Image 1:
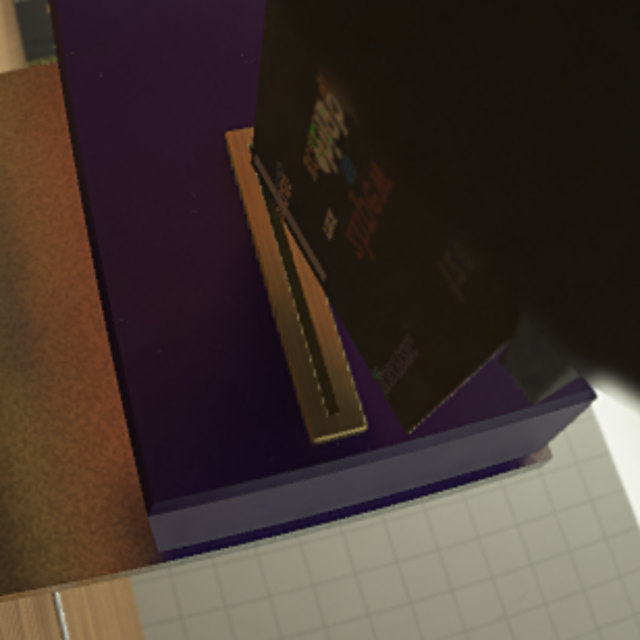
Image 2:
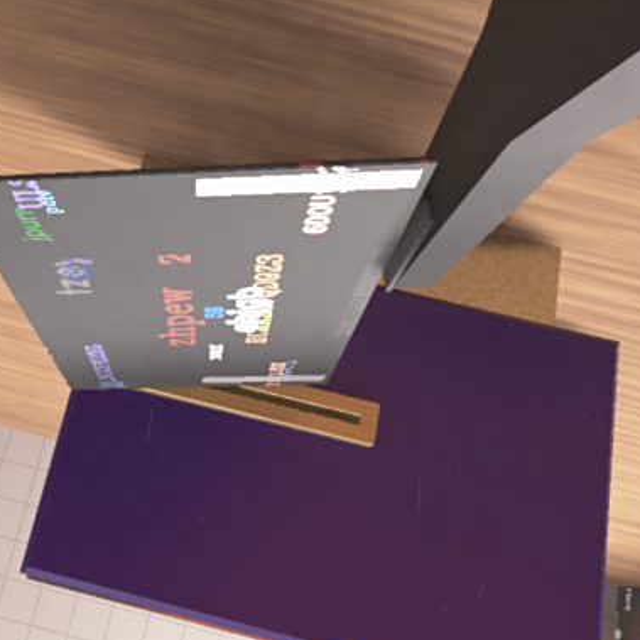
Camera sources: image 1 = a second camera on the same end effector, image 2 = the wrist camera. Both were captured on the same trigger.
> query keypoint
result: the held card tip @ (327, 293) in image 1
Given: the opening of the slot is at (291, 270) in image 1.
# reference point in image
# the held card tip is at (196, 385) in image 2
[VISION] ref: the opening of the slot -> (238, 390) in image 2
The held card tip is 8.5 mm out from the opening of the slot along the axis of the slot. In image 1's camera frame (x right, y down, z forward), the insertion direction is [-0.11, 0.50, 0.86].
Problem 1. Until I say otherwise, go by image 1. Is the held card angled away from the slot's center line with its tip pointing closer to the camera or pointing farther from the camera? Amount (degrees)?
farther, 7°

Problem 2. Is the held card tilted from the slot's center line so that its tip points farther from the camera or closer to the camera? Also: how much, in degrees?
farther, 7°

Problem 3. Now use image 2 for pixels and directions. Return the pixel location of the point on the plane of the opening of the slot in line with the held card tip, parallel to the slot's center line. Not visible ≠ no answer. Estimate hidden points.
(193, 393)

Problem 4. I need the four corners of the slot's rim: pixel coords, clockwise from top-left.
(121, 357), (359, 415), (357, 424), (118, 365)

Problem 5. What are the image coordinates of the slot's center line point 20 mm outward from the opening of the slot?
(251, 368)

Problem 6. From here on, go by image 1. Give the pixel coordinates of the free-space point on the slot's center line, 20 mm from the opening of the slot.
(300, 216)

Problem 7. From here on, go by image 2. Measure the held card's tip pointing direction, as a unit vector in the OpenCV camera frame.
[0.09, 0.36, 0.93]

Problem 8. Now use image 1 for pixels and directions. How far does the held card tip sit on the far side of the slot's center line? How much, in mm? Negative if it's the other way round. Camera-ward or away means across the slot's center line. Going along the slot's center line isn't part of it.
-7.0

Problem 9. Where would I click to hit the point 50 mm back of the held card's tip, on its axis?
(372, 168)

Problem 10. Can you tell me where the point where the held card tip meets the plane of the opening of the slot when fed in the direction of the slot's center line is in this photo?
(322, 313)

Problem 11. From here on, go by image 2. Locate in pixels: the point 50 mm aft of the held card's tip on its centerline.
(191, 294)

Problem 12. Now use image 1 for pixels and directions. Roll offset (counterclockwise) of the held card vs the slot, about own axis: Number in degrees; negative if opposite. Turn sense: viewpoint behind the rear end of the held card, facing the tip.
+14

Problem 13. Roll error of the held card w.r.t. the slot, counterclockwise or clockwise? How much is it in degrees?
counterclockwise, 14°
